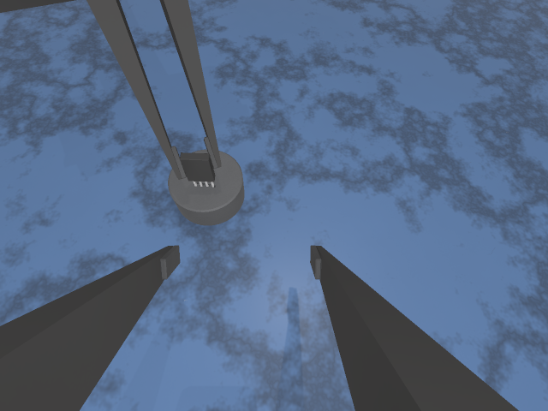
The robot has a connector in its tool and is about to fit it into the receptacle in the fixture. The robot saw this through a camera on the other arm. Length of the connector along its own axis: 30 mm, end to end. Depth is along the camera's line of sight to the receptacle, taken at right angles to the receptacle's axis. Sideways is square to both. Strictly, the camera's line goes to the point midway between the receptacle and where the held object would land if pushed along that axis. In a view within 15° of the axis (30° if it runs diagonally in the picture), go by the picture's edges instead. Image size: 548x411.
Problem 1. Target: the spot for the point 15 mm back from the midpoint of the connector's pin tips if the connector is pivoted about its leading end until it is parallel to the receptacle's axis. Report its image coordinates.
(199, 172)
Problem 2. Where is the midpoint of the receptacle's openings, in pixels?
(206, 184)
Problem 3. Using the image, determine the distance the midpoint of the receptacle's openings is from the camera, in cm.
18.3 cm
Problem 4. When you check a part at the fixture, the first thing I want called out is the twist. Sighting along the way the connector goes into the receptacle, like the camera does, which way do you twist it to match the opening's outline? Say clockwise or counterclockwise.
clockwise
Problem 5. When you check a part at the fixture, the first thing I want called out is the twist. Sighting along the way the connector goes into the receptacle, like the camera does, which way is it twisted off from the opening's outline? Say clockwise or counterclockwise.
counterclockwise
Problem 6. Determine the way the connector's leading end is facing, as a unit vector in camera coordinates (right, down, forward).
[-0.04, 0.46, 0.89]
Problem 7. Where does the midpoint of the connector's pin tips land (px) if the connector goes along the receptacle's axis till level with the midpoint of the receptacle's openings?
(204, 186)
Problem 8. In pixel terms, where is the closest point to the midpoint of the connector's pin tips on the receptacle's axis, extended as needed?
(205, 184)
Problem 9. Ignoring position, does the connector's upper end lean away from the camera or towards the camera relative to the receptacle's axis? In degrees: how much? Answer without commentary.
0°
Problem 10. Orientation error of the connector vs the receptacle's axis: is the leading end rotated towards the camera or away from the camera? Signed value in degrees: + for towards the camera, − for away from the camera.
0
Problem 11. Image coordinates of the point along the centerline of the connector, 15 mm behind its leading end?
(199, 172)
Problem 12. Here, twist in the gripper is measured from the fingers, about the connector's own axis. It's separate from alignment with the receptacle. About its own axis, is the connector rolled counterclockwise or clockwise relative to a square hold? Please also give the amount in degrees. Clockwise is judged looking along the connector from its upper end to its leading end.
23° clockwise
